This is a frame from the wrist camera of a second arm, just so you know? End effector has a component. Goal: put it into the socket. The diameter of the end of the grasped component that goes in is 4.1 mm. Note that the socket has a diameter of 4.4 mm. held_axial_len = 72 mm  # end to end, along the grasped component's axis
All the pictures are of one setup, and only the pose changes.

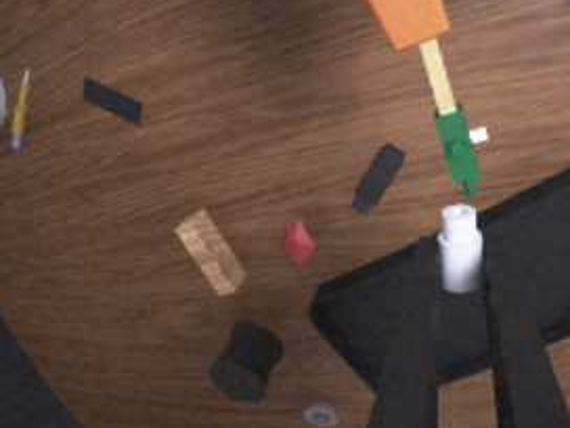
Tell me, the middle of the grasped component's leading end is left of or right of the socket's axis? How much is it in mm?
Right, 4.2 mm
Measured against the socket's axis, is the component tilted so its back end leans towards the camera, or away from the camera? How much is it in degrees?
0°
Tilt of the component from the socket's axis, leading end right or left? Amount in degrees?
Right, 13°
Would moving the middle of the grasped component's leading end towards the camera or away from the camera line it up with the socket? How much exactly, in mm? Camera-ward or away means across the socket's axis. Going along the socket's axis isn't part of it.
Towards, 9.3 mm
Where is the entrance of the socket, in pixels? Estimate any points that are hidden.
[458, 212]

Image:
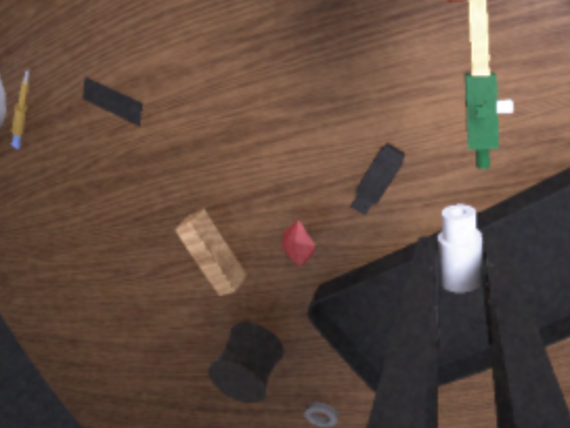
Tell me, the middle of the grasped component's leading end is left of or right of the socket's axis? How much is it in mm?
Right, 7.5 mm
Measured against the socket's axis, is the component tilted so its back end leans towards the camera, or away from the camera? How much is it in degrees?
Away, 2°
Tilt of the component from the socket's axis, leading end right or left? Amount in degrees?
0°
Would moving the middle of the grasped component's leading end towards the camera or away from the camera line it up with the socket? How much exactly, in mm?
Towards, 6.2 mm
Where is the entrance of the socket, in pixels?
[458, 212]

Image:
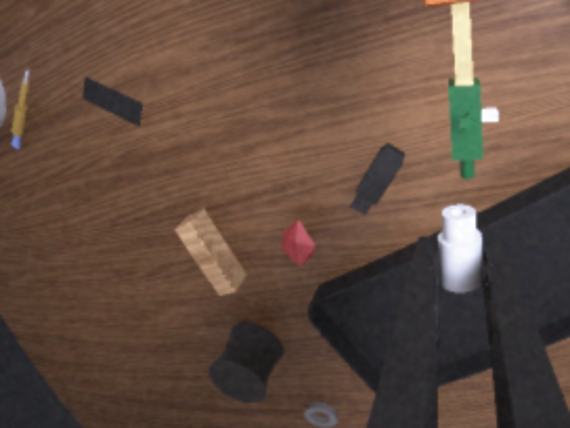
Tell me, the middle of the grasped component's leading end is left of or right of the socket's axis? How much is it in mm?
Right, 2.9 mm
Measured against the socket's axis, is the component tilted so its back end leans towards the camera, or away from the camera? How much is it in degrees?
Towards, 1°
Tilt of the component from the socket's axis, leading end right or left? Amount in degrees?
0°
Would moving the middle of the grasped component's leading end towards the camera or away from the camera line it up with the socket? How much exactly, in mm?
Towards, 1.9 mm
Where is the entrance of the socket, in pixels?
[458, 212]

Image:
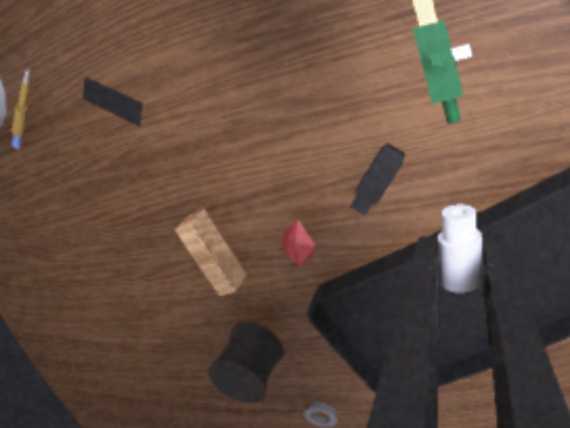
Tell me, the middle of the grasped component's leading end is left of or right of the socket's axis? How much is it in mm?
Left, 0.2 mm
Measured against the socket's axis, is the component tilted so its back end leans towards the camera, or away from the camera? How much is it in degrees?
Away, 3°
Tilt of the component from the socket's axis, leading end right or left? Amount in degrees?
Right, 11°
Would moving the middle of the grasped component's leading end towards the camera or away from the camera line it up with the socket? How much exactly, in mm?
Towards, 1.4 mm
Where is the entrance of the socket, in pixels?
[458, 212]

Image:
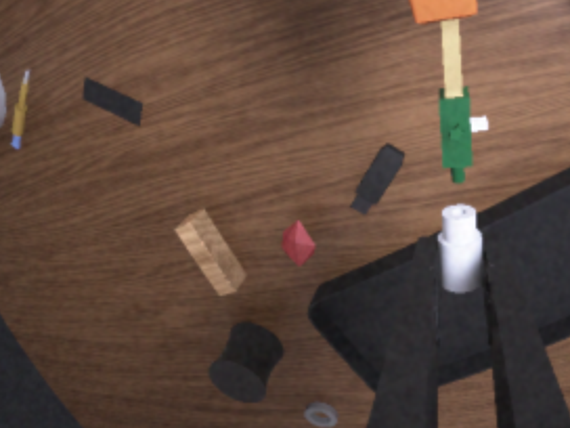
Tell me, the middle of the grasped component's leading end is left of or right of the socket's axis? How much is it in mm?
Right, 0.2 mm
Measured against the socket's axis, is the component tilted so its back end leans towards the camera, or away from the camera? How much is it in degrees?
Towards, 5°
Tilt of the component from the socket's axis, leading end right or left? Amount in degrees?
0°
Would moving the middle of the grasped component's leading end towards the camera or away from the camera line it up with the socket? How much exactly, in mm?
Towards, 7.5 mm
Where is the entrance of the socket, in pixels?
[458, 212]

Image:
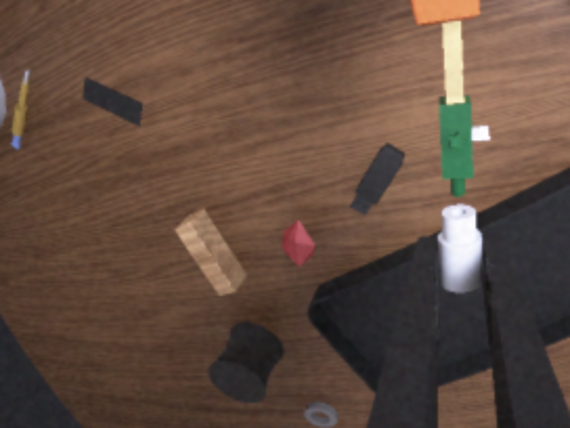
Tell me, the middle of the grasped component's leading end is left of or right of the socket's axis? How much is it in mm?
0.0 mm
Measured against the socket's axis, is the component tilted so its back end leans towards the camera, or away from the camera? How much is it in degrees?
0°
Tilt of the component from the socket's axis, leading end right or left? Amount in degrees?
0°
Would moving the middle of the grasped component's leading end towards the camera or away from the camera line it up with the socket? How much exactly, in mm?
Away, 0.1 mm
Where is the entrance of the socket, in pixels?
[458, 212]

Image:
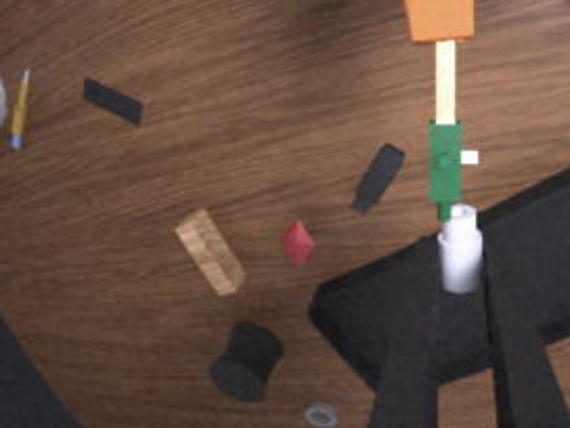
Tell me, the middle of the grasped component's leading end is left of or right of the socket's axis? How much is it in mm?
Left, 4.2 mm
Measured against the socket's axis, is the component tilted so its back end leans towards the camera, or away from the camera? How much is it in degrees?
Away, 9°
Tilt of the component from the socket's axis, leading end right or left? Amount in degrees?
Left, 3°
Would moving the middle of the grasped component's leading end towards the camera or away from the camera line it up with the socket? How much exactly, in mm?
Away, 5.4 mm
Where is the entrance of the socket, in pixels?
[458, 212]
